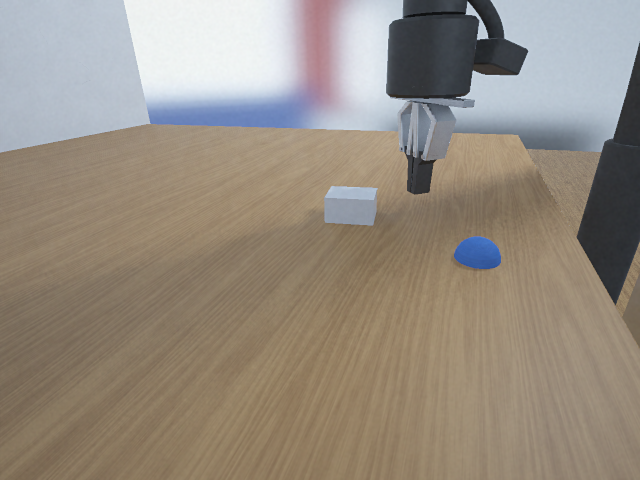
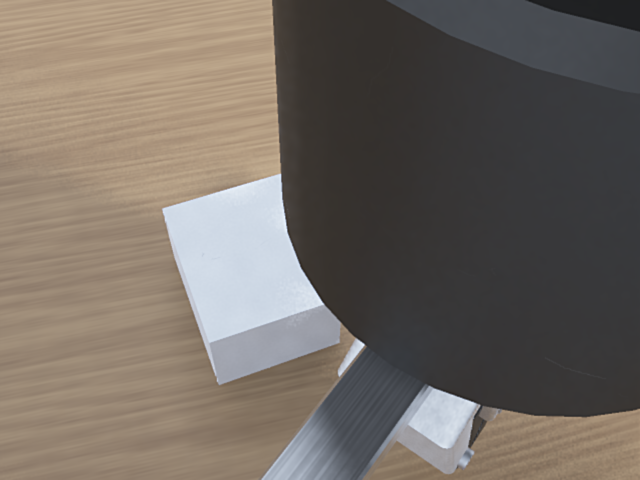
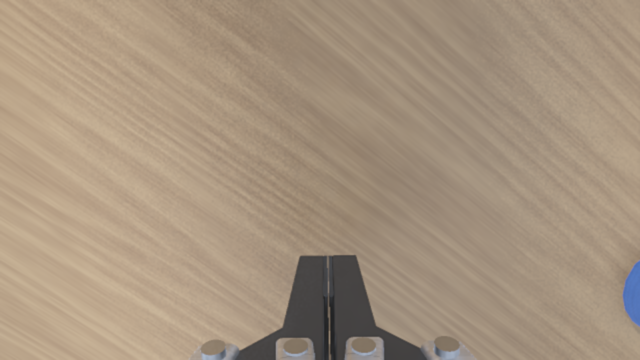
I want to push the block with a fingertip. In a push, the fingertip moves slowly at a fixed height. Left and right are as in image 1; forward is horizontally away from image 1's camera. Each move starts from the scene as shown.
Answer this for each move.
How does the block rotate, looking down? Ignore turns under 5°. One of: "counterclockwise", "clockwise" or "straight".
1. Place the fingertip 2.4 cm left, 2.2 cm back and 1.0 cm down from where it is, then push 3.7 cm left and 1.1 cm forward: counterclockwise
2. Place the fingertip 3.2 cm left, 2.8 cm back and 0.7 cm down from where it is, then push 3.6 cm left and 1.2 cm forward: straight
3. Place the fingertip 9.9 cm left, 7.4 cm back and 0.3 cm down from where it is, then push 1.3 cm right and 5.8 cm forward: clockwise
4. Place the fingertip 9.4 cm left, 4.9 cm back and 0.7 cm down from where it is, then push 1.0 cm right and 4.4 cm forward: clockwise
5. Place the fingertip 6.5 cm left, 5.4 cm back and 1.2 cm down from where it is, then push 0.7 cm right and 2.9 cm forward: counterclockwise
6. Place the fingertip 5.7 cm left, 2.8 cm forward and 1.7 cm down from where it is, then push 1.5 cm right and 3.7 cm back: clockwise
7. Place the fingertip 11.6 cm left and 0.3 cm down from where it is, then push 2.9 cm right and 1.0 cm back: straight
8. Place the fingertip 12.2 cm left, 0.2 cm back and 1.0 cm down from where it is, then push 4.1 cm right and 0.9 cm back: straight
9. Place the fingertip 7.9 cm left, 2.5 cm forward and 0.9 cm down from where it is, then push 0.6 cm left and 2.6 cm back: counterclockwise
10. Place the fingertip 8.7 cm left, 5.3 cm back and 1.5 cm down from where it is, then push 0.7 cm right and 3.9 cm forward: clockwise
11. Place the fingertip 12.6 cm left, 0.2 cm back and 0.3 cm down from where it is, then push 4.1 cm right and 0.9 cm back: straight
